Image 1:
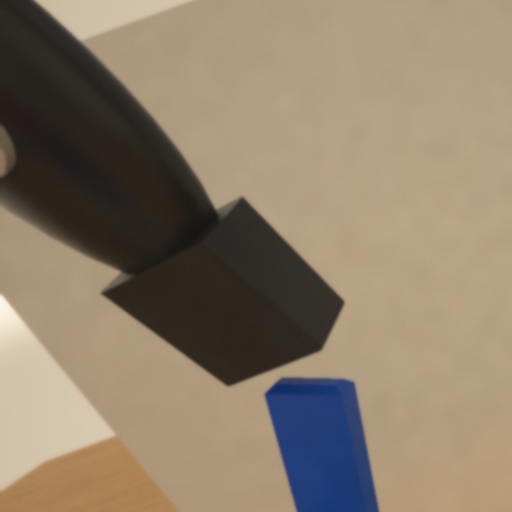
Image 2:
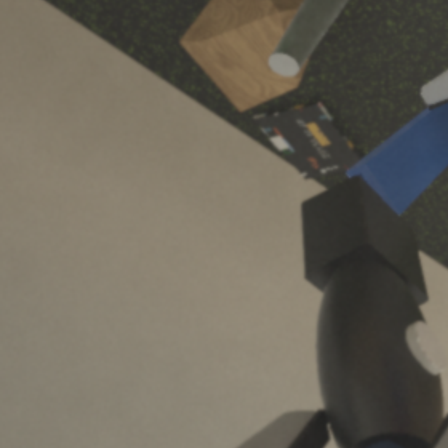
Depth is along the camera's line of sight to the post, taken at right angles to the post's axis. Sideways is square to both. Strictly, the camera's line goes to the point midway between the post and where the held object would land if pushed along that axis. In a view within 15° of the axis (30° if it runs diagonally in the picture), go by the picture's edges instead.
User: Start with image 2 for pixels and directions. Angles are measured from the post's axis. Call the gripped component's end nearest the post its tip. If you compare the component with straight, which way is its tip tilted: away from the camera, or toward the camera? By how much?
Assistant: Away from the camera, 11 degrees
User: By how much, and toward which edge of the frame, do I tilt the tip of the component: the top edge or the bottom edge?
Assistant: 30° toward the bottom edge
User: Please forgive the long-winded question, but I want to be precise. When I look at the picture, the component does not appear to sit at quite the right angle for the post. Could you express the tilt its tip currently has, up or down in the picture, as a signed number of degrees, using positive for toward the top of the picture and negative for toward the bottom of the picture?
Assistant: +30°
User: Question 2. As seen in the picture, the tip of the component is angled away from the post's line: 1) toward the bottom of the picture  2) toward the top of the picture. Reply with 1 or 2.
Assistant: 2
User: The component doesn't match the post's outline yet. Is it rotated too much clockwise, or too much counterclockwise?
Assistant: It's rotated too much clockwise.
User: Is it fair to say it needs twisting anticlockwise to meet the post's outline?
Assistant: Yes
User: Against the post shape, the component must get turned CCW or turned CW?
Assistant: CCW
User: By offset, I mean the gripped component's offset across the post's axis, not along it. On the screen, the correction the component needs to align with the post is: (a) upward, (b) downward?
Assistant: (a) upward
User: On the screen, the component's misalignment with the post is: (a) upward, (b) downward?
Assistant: (b) downward
